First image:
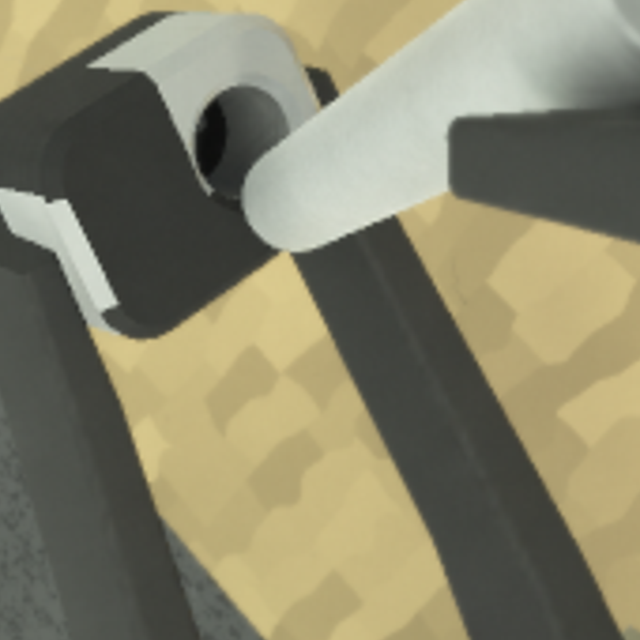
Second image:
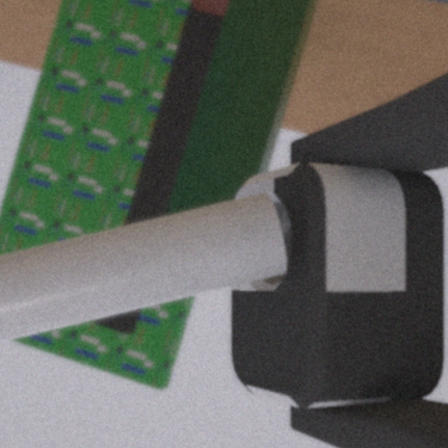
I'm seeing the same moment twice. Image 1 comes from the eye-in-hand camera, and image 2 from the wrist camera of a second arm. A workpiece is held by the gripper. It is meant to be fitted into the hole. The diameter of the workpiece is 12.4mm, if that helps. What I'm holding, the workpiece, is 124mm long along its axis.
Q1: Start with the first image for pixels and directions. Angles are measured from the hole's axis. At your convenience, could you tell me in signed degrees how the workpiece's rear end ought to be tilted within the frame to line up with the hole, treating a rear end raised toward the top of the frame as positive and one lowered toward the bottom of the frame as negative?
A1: -8°
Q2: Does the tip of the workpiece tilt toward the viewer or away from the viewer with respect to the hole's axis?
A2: Away
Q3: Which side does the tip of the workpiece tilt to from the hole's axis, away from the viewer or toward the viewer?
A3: Away
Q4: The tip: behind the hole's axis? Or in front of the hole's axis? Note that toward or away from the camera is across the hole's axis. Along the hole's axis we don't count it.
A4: Behind
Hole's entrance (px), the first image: (249,142)
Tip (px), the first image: (295,198)
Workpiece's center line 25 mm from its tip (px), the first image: (338,172)
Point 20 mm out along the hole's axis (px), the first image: (347,154)
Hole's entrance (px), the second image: (264,242)
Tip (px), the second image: (274,233)
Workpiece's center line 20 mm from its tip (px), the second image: (143,264)
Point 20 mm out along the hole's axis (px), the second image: (147,239)
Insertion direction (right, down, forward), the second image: [0.91, 0.00, 0.41]
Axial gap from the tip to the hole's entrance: 2.8 mm
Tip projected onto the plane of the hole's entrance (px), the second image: (290,233)
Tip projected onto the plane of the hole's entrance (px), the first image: (282,196)
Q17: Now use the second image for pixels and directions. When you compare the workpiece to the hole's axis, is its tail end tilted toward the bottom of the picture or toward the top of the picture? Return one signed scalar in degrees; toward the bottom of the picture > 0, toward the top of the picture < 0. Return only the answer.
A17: 15
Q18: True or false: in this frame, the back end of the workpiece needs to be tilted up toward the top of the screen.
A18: True
